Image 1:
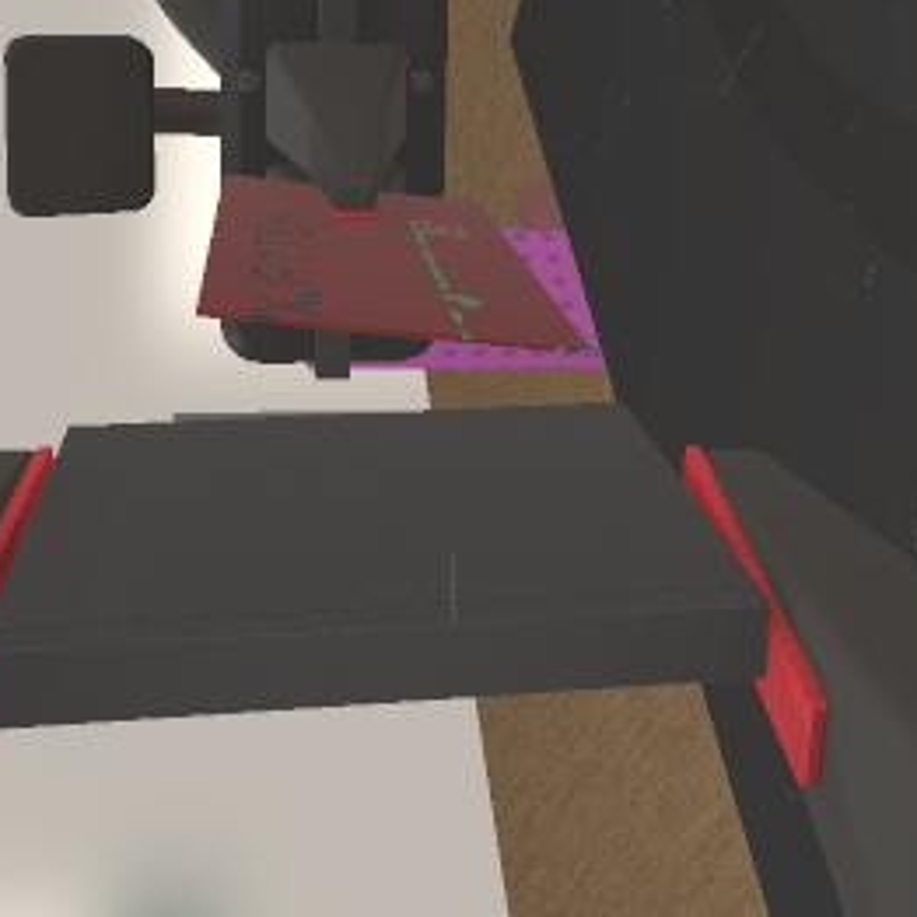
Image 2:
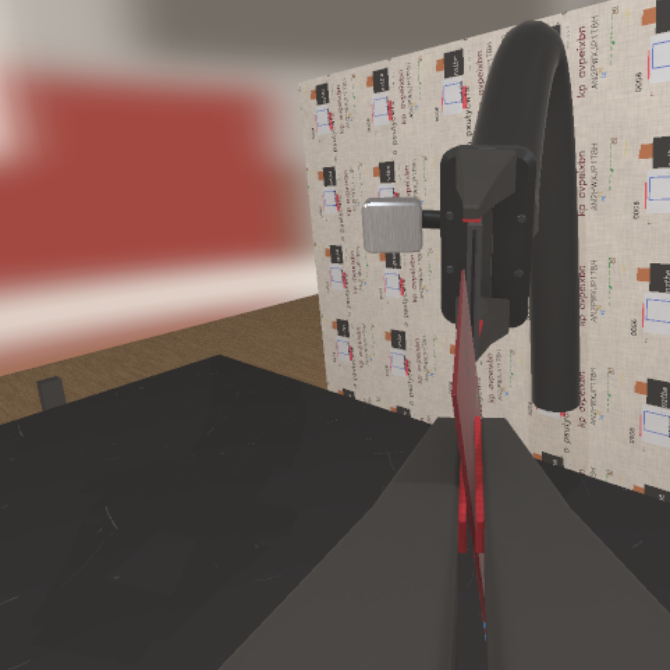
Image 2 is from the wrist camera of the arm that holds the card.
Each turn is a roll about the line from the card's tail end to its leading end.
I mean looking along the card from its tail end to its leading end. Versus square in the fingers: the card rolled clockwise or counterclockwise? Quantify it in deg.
7 degrees counterclockwise

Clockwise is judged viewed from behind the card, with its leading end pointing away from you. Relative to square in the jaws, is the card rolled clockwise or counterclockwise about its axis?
counterclockwise
